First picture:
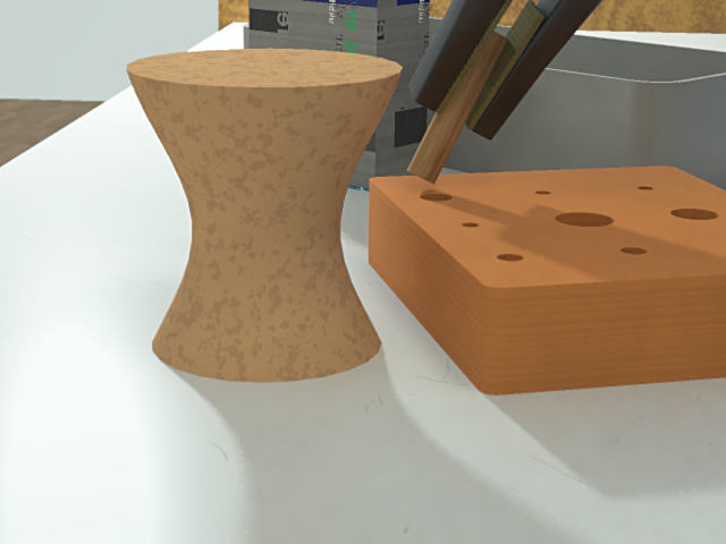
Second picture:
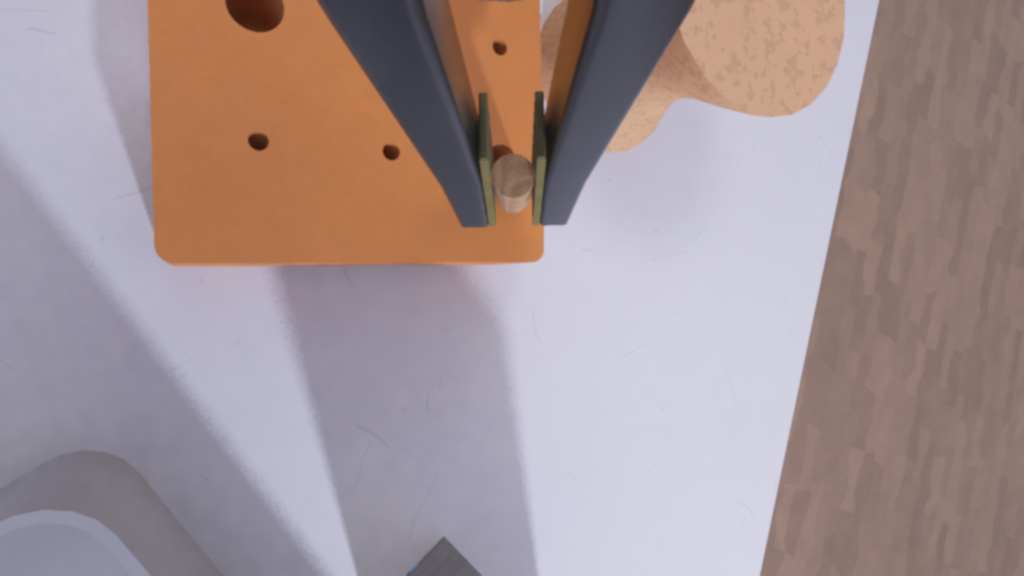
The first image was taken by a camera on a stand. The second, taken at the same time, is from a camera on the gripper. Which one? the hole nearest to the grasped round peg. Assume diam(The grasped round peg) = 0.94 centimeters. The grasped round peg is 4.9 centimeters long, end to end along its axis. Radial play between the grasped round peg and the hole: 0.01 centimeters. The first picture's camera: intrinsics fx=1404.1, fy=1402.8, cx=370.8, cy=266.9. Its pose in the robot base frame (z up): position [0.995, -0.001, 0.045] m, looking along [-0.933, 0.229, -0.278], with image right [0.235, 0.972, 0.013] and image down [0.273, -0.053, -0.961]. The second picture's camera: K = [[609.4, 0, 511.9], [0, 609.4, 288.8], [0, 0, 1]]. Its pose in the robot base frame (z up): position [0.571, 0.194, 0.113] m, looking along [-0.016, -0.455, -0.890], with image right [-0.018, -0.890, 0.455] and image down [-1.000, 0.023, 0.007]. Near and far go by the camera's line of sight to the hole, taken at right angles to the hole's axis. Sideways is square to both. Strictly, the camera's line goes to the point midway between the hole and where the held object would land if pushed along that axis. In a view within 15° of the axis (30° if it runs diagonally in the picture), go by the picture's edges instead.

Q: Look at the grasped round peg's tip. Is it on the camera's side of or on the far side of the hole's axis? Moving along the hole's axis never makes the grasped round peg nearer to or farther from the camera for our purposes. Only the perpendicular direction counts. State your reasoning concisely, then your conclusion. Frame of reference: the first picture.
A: The first picture: leading end at (420, 177), hole at (436, 197)
The second picture: leading end at (513, 196), hole at (501, 160)
Let g be the gap along the axis, d the offset away from the first picture's camera, and s the offset to the right in the first picture
s ≈ -4.8 mm
In the first picture it looks 5.9 mm out along the axis: 0.97 g + 0.23 d = 5.9
In the second picture it looks 10.9 mm across the axis (down is positive): 0.77 d - 0.64 s = 10.9
Solving: g = 3.7 mm, d = 10.2 mm
Answer: Far side

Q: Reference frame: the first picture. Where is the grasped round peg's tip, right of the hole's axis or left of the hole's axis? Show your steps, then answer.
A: Leading end at (420, 177), hole at (436, 197)
Gap along the axis ≈ 3.7 mm
Pushed straight in, it lands at (420, 189)
Its miss has a component of 16.1 px left
Scale that way ≈ 3.34 px/mm
Offset = 16.1 / 3.34 = 4.8 mm
Answer: Left

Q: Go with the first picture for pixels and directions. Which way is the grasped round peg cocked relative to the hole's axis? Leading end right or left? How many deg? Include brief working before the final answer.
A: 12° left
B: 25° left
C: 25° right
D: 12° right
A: Leading end at (420, 177)
30 mm back along its center line: (465, 88)
If it were straight, that would be at (422, 78)
The difference has a component of 43.2 px right
At about 3.35 px/mm, that's 43.2 / 3.35 = 12.9 mm
Its tail end leans asin(12.9 / 30) = 25° that way, so its leading end points left
Answer: B

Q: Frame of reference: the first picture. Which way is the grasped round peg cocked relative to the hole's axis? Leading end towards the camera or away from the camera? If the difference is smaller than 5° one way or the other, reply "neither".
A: Towards
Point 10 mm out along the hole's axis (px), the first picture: (437, 164)
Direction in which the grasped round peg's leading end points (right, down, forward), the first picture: [-0.45, 0.89, 0.10]
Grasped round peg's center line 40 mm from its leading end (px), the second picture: (513, 180)
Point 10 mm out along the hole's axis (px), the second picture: (517, 154)
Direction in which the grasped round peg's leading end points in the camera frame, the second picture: [0.00, -0.06, 1.00]
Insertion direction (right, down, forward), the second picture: [-0.46, -0.01, 0.89]
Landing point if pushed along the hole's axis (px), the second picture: (507, 198)
